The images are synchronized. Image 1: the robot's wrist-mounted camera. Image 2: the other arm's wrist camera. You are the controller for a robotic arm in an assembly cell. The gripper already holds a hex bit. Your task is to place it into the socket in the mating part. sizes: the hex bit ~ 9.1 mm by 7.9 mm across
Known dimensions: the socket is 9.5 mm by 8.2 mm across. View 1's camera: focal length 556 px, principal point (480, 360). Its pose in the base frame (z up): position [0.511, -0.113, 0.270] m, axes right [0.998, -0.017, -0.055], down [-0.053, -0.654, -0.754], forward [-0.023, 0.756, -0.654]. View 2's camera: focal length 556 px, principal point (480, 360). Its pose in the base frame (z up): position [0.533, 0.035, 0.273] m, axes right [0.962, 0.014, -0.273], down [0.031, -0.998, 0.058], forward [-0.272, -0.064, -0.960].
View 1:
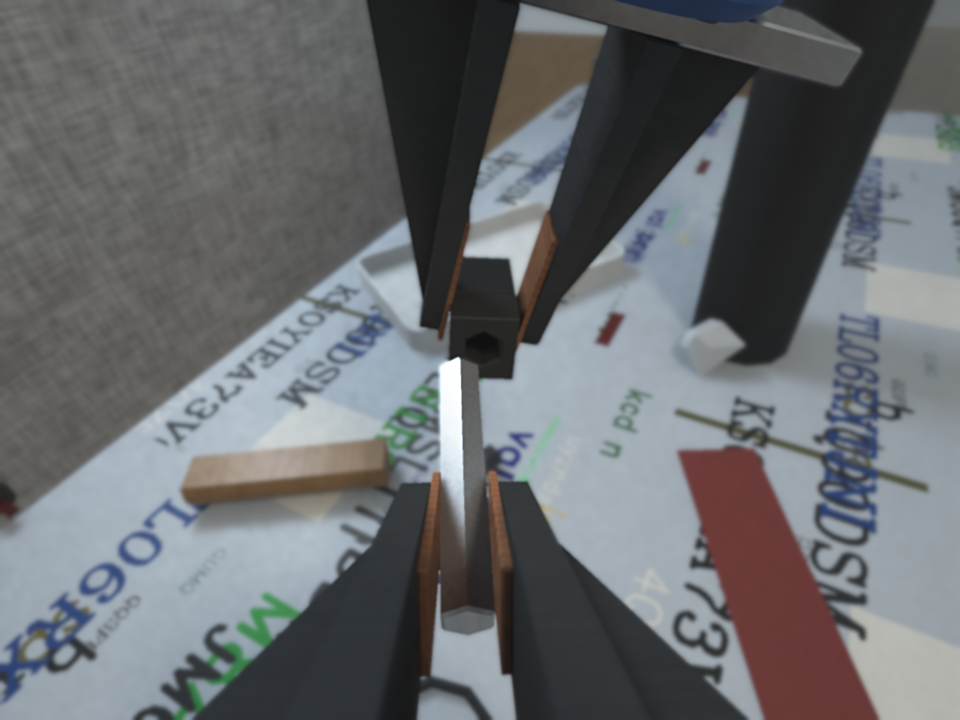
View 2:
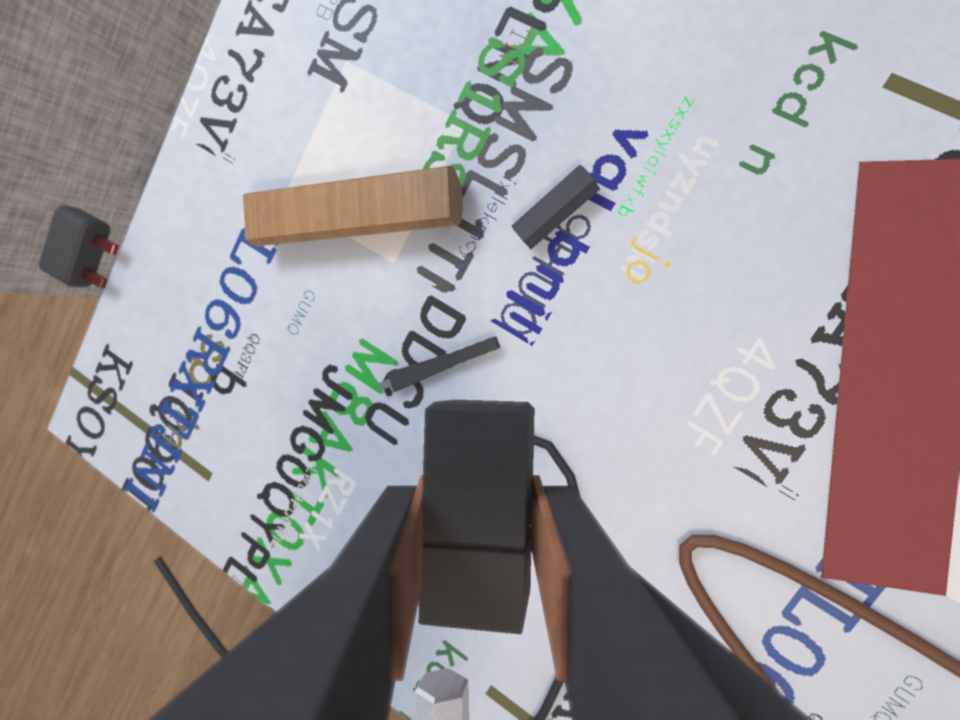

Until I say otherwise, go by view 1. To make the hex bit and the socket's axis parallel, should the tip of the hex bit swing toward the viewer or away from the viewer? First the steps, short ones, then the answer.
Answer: Tip at (459, 372)
50 mm back along its center line: (467, 598)
If it were straight, that would be at (458, 578)
The difference has a component of 22.1 px away from the viewer
At about 4.04 px/mm, that's 22.1 / 4.04 = 5.5 mm
Its back end leans asin(5.5 / 50) = 6° that way, so its tip points toward the viewer
=> Away
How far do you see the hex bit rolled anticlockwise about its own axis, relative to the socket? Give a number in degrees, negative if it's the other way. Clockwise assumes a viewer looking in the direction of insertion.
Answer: 4
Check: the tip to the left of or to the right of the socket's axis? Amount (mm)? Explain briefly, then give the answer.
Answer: Tip at (459, 372), socket at (482, 350)
Gap along the axis ≈ 11.7 mm
Pushed straight in, it lands at (459, 342)
Its miss has a component of 22.7 px to the left
Scale that way ≈ 4.26 px/mm
Offset = 22.7 / 4.26 = 5.3 mm
=> Left, 5.3 mm
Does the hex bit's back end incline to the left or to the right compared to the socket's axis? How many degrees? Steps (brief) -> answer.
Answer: Tip at (459, 372)
50 mm back along its center line: (467, 598)
If it were straight, that would be at (458, 578)
The difference has a component of 7.2 px to the right
At about 6.88 px/mm, that's 7.2 / 6.88 = 1.0 mm
Its back end leans asin(1.0 / 50) = 1° that way, so its tip points to the left
=> Right, 1 degree
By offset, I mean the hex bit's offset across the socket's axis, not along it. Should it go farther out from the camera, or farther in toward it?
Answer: Farther out from the camera, 2.4 mm.
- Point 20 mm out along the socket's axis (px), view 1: (485, 404)
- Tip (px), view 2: (441, 682)
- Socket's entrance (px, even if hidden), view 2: (478, 608)
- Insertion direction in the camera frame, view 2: [0.03, -1.00, 0.04]
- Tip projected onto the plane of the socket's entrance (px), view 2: (444, 609)
